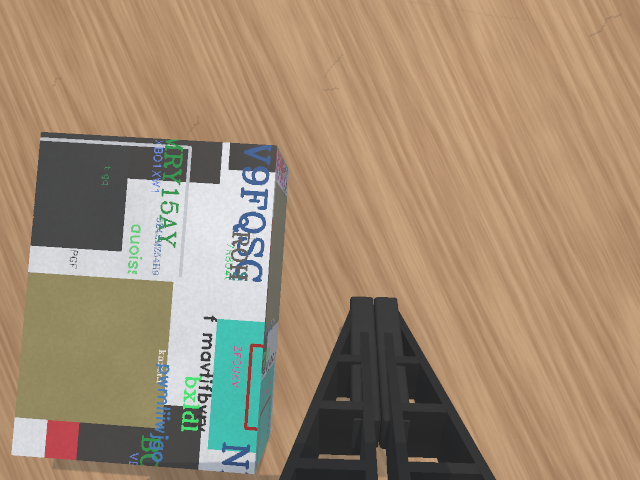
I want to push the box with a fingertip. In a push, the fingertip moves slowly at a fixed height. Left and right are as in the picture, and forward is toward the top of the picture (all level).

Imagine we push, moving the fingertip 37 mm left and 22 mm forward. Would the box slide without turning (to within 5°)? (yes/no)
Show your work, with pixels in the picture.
The push goes from (372, 311) to (232, 229).
In the picture, it goes mostly left.
The center of mass is at (166, 295). Projected to the push's height, it's at (160, 296).
The push's line passes above the center of mass.
Pushing left, above the center of mass, turns it counterclockwise.
Answer: no

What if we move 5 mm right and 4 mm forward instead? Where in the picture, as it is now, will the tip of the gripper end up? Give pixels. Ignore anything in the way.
(392, 295)

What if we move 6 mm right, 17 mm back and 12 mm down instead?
(390, 367)
